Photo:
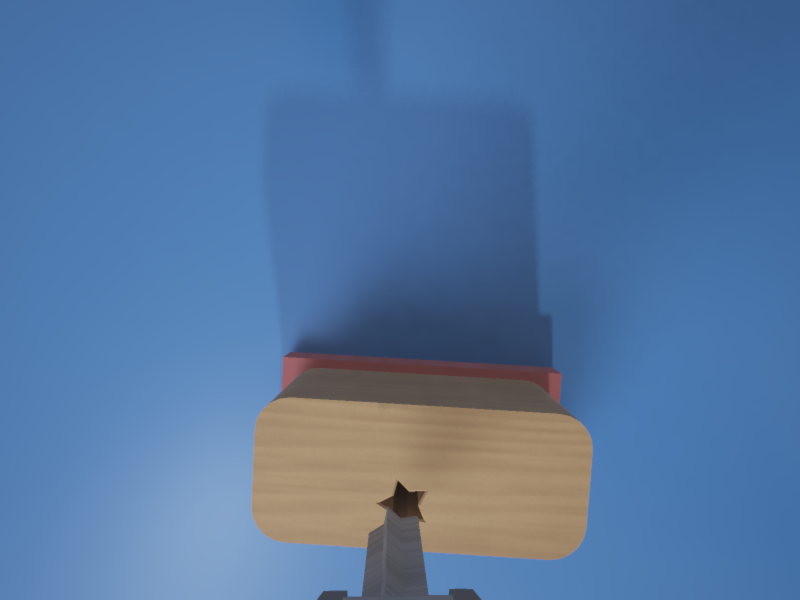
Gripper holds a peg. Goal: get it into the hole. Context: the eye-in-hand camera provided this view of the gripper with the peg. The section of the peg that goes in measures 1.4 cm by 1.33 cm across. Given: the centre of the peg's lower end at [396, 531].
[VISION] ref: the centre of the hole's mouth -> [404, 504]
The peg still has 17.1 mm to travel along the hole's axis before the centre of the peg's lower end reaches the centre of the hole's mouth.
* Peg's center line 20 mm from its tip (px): [396, 567]
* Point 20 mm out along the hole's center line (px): [403, 540]
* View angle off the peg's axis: 22 deg
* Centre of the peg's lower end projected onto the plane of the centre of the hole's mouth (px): [397, 502]
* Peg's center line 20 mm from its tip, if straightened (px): [393, 577]
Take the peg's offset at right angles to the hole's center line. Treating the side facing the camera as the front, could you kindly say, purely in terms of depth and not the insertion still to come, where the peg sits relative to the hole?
In front of it
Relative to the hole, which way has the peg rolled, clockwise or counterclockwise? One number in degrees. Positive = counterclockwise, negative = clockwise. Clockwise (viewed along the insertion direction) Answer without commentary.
4
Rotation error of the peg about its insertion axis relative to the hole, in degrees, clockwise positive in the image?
-4
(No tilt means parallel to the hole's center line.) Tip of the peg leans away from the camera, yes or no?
Yes
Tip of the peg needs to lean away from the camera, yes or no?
No
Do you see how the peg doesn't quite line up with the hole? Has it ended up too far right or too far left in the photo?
It's ended up too far left.
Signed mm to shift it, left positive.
-2.0 mm
